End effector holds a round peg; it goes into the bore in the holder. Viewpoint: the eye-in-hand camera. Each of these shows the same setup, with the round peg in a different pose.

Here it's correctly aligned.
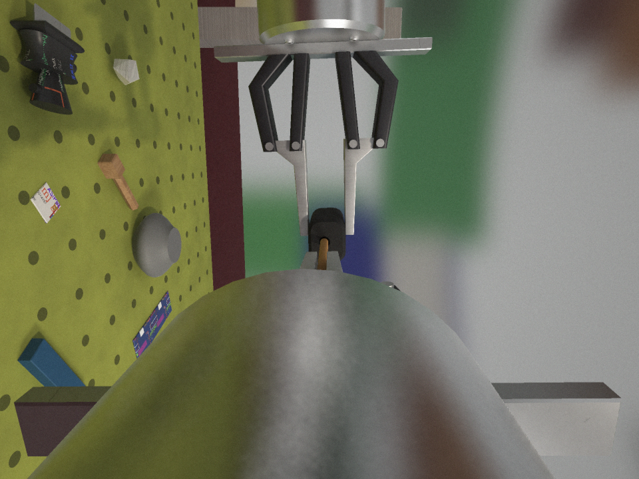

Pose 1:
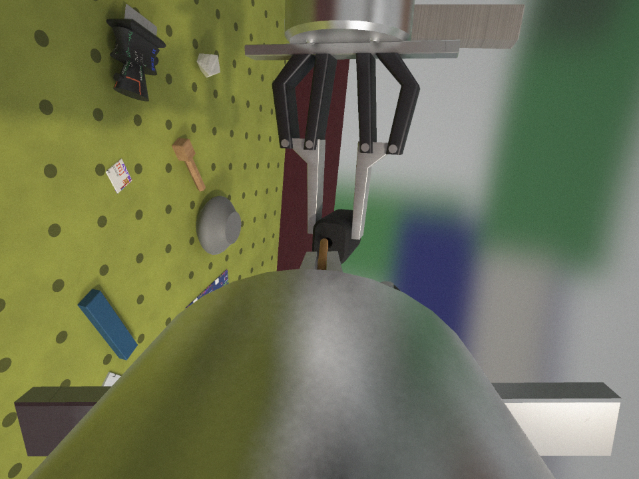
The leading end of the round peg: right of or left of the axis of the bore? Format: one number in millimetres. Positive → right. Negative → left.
-1
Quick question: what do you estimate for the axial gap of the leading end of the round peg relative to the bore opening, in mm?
1 mm

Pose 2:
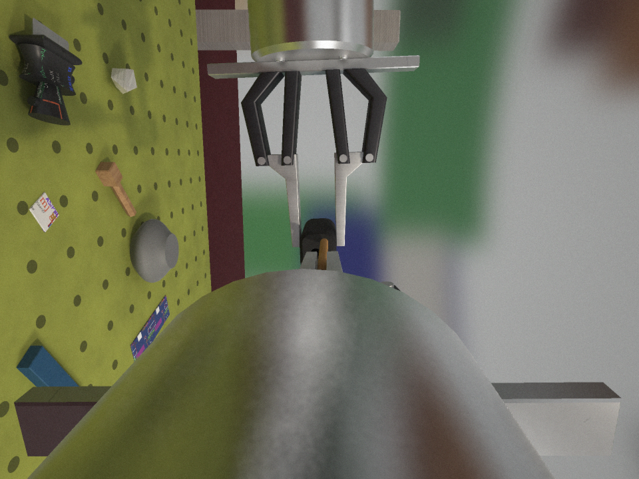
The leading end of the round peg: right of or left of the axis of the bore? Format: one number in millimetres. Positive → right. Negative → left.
4
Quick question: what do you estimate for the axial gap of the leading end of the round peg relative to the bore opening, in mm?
4 mm

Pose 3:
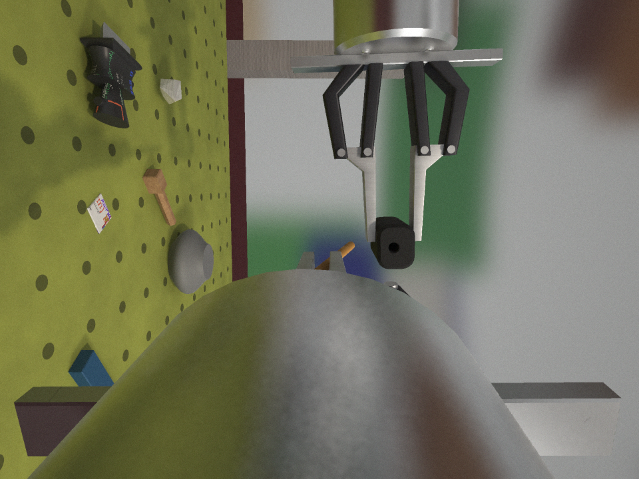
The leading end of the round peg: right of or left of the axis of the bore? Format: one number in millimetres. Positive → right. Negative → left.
-25
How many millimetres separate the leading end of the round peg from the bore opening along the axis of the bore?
Unclear when looking along the axis: about 0 to 16 mm. A look from the side would help.

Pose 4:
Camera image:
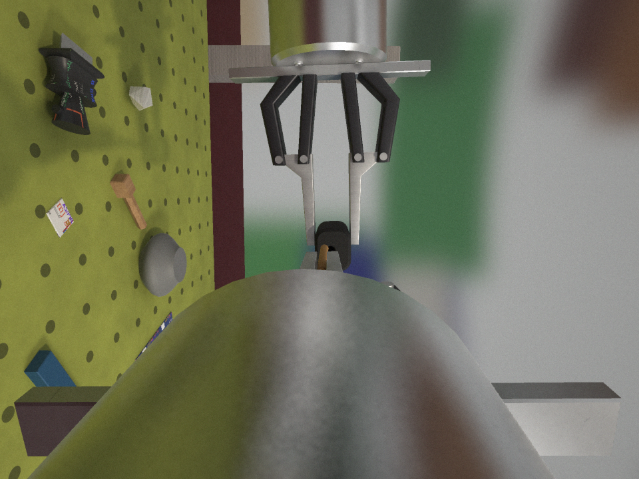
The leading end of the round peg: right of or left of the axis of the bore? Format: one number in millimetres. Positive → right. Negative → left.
-3
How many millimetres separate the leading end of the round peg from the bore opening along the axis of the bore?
Unclear when looking along the axis: about 0 to 20 mm. A look from the side would help.

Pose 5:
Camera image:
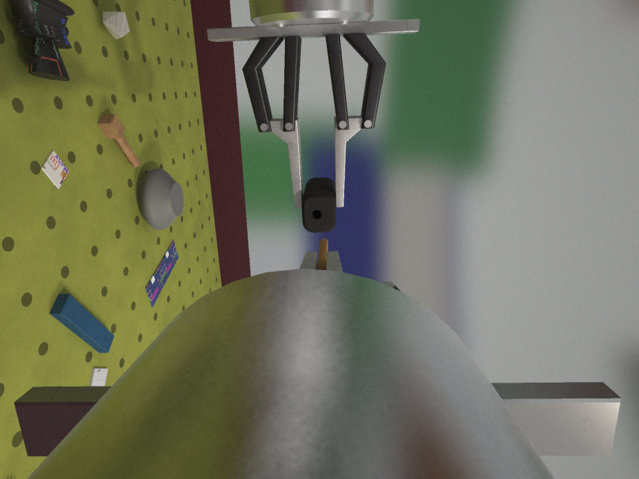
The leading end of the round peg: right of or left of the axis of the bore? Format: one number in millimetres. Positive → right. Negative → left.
6
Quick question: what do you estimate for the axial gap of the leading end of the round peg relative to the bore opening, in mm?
29 mm

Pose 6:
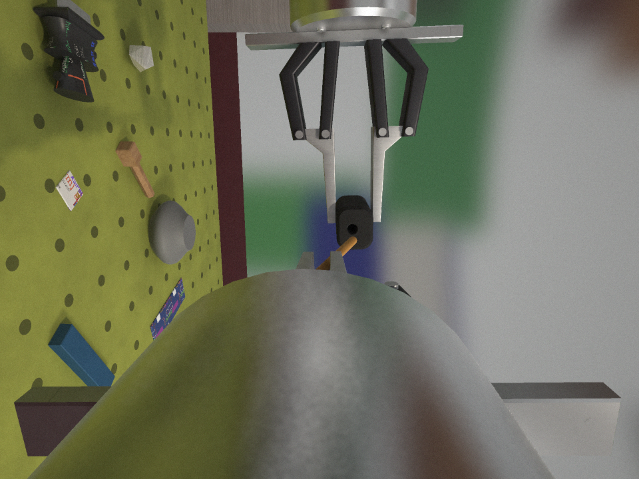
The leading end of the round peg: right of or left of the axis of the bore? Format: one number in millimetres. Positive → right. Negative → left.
0
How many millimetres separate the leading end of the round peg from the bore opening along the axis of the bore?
Unclear when looking along the axis: about 0 to 22 mm. A look from the side would help.

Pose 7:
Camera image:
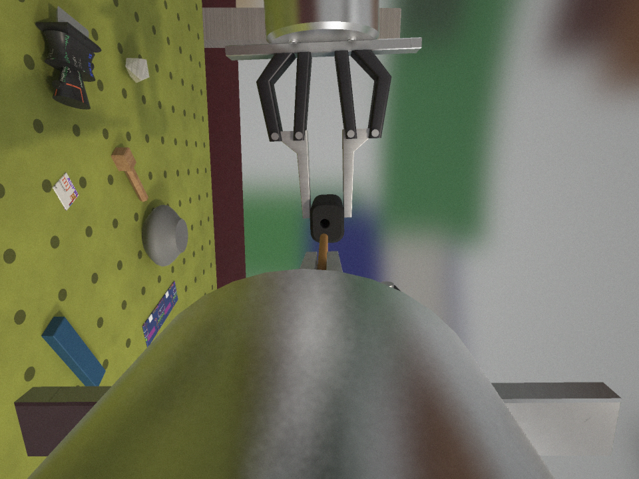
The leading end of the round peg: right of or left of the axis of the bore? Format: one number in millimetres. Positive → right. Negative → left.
0
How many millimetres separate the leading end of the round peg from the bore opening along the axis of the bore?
Unclear when looking along the axis: about 13 to 39 mm. A look from the side would help.
